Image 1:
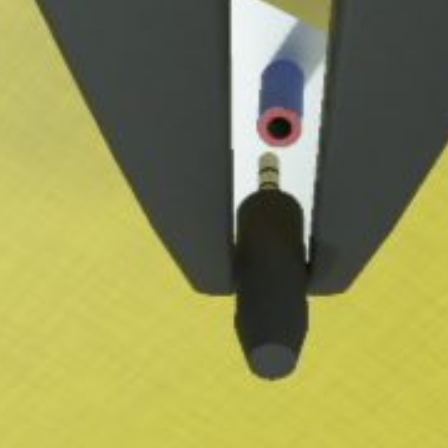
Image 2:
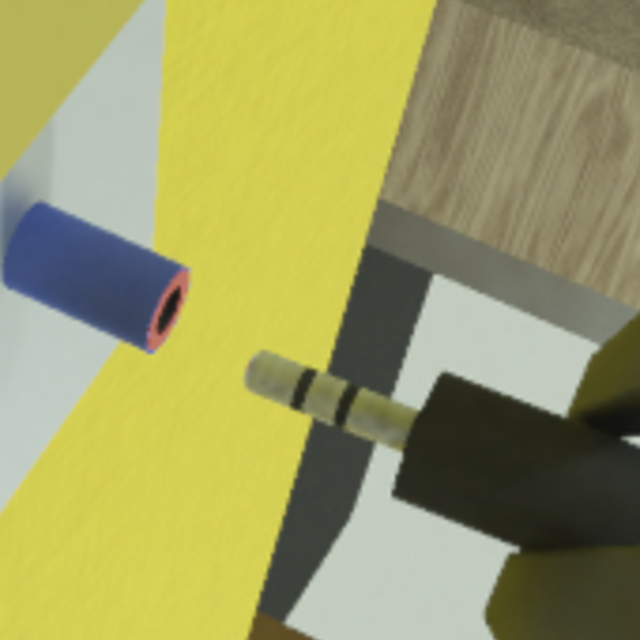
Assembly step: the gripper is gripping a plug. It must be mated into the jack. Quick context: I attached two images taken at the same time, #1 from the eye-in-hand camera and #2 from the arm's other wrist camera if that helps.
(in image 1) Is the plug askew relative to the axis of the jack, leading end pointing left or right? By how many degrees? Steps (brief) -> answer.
Leading end at [268, 159]
30 mm back along its center line: [271, 290]
If it were straight, that would be at [259, 290]
The difference has a component of 11.6 px right
At about 7.01 px/mm, that's 11.6 / 7.01 = 1.7 mm
Its tail end leans asin(1.7 / 30) = 3° that way, so its leading end points left
=> 3 degrees left
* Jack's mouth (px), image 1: [279, 127]
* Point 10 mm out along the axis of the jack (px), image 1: [277, 166]
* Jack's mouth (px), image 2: [168, 310]
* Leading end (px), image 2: [249, 368]
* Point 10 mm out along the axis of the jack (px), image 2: [282, 362]
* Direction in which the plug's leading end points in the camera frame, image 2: [-0.91, -0.38, 0.18]
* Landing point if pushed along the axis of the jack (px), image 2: [161, 327]
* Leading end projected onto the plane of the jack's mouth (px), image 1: [270, 129]
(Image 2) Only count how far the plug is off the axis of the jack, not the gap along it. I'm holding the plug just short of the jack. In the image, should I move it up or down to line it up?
up
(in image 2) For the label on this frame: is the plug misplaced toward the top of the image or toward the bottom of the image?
Bottom
